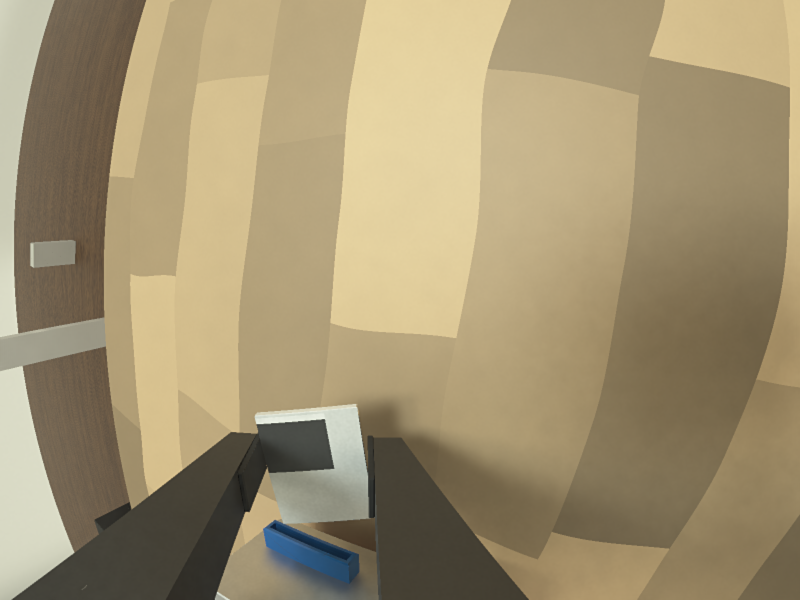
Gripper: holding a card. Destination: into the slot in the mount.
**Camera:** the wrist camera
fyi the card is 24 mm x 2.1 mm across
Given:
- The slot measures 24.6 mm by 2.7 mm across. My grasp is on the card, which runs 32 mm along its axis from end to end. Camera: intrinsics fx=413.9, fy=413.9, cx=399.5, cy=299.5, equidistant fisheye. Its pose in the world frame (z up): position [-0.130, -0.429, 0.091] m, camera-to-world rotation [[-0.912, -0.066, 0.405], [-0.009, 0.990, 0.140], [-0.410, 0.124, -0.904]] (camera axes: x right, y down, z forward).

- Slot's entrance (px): [308, 540]
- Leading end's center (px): [328, 519]
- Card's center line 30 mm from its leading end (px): [306, 418]
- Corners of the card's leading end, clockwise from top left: [284, 519], [374, 513], [375, 518], [283, 524]
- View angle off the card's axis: 52°
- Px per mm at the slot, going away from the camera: 2.4
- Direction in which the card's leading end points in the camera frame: [0.10, 0.98, 0.15]
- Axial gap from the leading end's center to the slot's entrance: 6.2 mm
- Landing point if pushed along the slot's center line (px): [330, 537]
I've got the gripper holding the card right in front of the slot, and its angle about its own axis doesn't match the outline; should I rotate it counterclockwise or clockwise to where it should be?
Rotate it 29° clockwise.
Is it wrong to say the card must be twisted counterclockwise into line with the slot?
Yes
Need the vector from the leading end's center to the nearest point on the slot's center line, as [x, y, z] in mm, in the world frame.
[3.9, -0.1, 4.4]
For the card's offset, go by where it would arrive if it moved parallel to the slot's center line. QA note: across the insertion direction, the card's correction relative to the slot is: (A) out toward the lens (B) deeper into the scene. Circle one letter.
A
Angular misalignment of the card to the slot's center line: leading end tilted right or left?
Right
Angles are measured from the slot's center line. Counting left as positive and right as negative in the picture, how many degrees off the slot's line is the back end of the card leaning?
8°
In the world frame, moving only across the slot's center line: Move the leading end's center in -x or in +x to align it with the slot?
+x
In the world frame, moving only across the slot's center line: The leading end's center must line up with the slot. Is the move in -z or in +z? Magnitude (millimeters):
+z, 4.4 mm
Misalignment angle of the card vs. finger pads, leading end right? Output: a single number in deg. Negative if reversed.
7
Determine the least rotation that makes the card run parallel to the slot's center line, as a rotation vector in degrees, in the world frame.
[3, 0, -7]
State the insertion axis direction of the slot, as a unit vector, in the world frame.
[0.02, 1.00, 0.00]
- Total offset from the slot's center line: 5.9 mm
